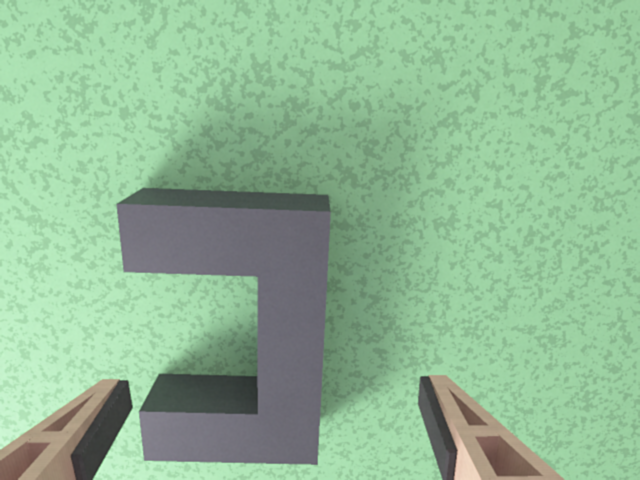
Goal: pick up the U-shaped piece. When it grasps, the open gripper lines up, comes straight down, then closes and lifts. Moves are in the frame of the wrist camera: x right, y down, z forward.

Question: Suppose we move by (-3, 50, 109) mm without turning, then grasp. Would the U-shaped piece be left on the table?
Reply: Yes

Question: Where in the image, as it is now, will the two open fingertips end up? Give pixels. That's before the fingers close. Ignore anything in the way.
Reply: (218, 420) and (362, 418)

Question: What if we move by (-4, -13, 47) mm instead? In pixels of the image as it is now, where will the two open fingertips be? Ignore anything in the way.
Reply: (174, 310) and (376, 308)

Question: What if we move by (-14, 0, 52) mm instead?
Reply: (152, 344) and (347, 342)

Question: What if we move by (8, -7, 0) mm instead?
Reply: (162, 362) and (449, 359)
